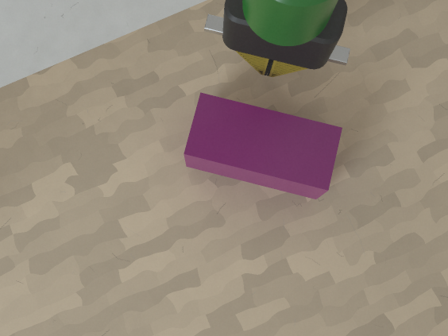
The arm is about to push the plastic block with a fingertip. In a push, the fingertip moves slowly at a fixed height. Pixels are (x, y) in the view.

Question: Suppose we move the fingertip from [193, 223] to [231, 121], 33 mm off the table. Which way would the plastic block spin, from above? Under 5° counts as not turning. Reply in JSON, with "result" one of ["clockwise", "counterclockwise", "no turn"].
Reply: {"result": "clockwise"}
